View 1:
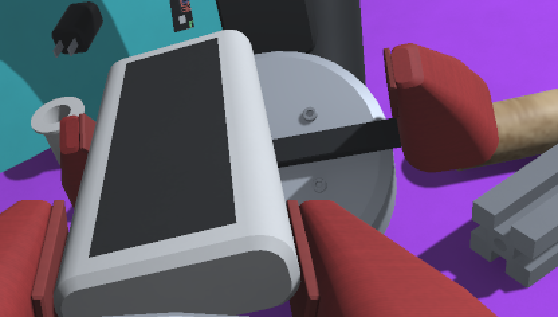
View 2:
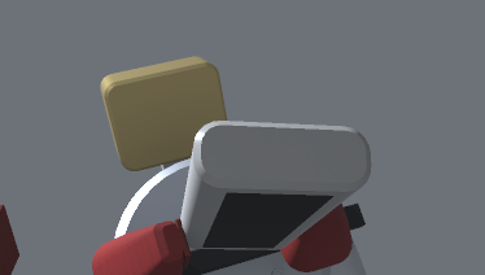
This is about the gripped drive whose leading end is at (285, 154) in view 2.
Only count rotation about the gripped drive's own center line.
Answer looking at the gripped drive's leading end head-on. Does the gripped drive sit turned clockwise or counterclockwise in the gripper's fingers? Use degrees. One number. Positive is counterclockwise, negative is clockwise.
-17

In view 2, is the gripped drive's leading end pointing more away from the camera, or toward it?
Toward

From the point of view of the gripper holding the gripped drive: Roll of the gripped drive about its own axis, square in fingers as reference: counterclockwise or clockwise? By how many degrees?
Counterclockwise, 17°

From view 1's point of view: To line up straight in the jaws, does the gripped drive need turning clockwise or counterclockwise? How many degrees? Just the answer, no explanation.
Clockwise, 17°

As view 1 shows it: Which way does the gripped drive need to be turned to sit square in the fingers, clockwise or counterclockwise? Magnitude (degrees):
Clockwise, 17°
